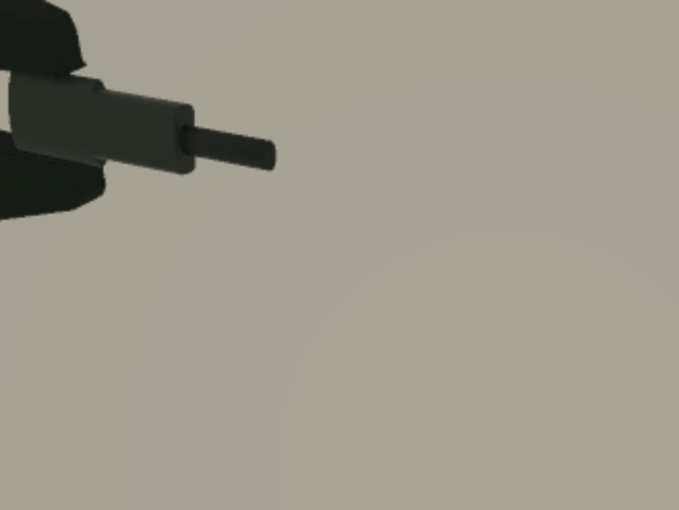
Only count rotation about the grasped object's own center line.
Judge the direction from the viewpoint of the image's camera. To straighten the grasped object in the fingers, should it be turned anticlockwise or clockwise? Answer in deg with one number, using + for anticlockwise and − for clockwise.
10.2
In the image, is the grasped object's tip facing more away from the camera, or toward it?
Toward
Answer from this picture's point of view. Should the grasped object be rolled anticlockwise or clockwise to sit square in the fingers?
Anticlockwise
